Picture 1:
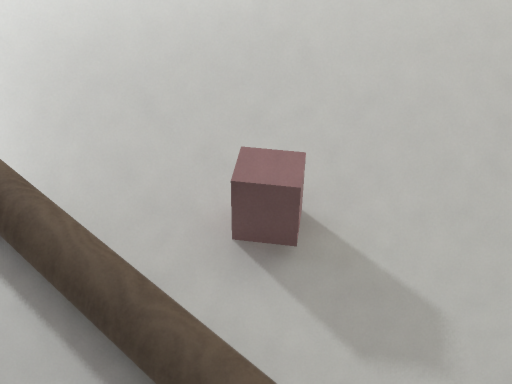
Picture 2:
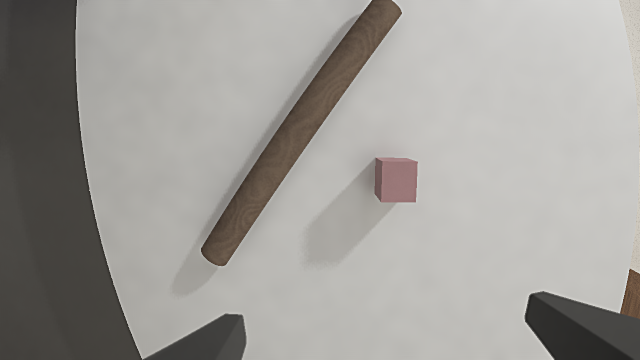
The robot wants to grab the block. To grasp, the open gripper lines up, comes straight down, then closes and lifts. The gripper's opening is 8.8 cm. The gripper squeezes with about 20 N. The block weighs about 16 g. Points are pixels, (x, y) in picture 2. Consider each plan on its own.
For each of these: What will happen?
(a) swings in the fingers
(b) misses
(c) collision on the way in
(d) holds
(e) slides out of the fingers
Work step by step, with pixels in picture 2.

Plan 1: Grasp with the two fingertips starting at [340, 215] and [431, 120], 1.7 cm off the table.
Way in: clear.
The fingers overlap it by 1.2 cm from their tips.
They meet a corner or a slope.
That's too steep for friction to hold.
Answer: e

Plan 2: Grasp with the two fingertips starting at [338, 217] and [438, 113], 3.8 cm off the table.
Way in: clear.
Between the pads: nothing. They close 0.8 cm short of it.
Answer: b

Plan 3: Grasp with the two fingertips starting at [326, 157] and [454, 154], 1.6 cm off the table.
Way in: clear.
The fingers overlap it by 1.4 cm from their tips.
Width at the pads: 2.2 cm
Once gripped, the pads press on it head-on.
Weight: about 16 g
Center of mass: [394, 178], 1.3 cm horizontally from the middle of where it's gripped
The pads can hold that.
Answer: d

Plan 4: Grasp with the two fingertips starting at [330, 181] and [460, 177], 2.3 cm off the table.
Way in: clear.
The fingers overlap it by 0.6 cm from their tips.
Width at the pads: 2.2 cm
Once gripped, the pads press on it head-on.
Weight: about 16 g
Center of mass: [394, 178], 0.1 cm horizontally from the middle of where it's gripped
The pads can hold that.
Answer: d

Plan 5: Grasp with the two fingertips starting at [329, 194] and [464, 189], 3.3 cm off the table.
Way in: clear.
Between the pads: nothing. They close 0.3 cm short of it.
Answer: b

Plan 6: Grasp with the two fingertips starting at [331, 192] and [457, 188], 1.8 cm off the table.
Way in: clear.
The fingers overlap it by 1.2 cm from their tips.
Width at the pads: 2.2 cm
Once gripped, the pads press on it head-on.
Weight: about 16 g
Center of mass: [394, 178], 0.7 cm horizontally from the middle of where it's gripped
The pads can hold that.
Answer: d
